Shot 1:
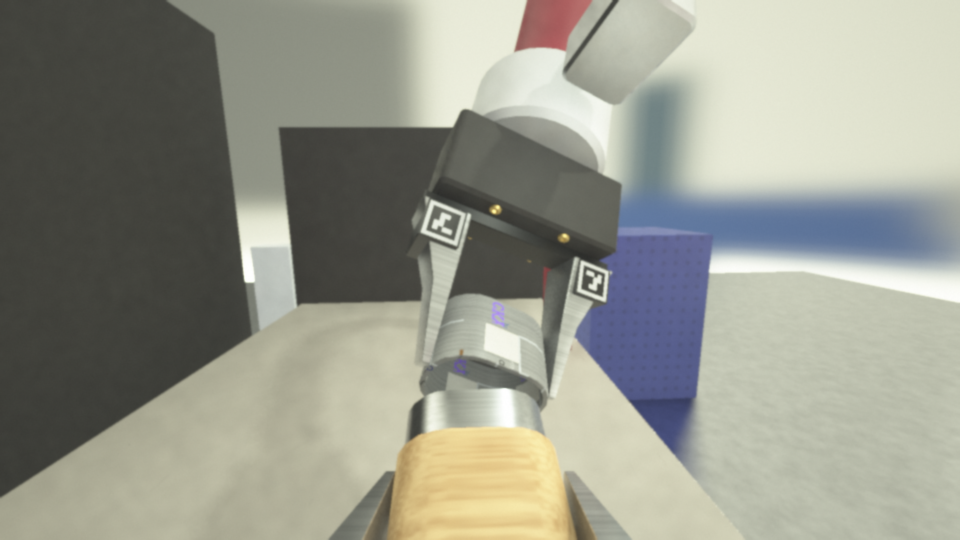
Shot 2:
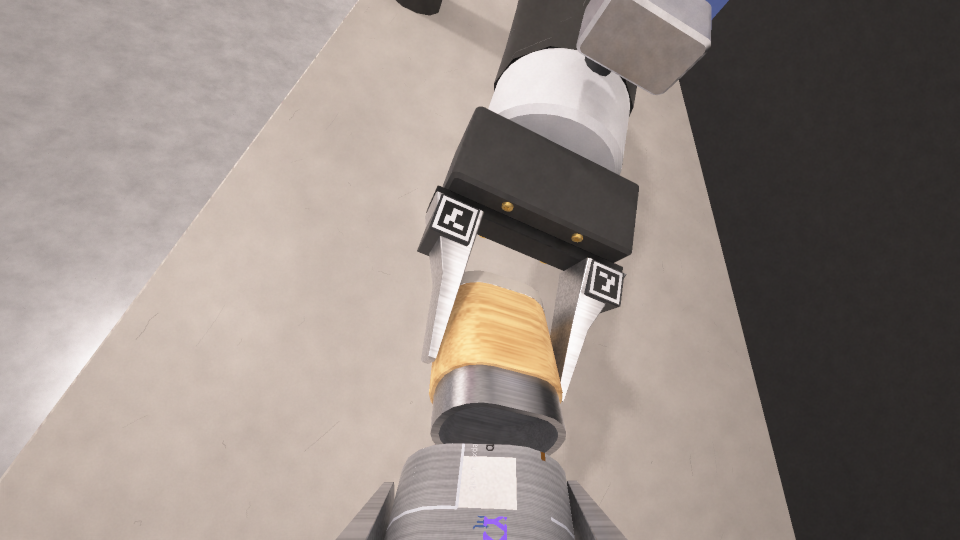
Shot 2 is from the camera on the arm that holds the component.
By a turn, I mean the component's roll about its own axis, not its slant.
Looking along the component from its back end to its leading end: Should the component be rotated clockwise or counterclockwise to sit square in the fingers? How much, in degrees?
3° clockwise
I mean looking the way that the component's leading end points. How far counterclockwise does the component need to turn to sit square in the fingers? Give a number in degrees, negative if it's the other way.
-3
